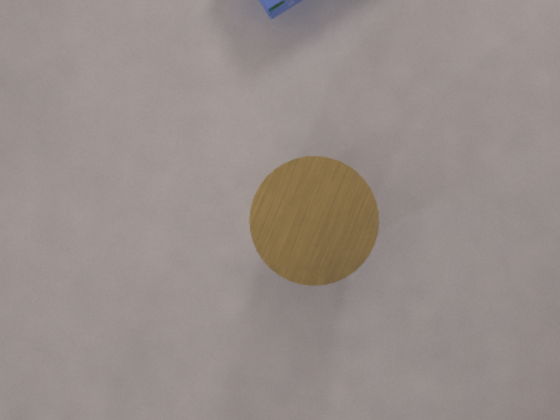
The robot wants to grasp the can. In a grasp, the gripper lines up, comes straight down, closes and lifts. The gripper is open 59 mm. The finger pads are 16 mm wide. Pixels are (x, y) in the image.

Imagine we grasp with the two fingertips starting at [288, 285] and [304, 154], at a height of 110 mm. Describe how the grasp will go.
It's held firmly, and lifts cleanly.
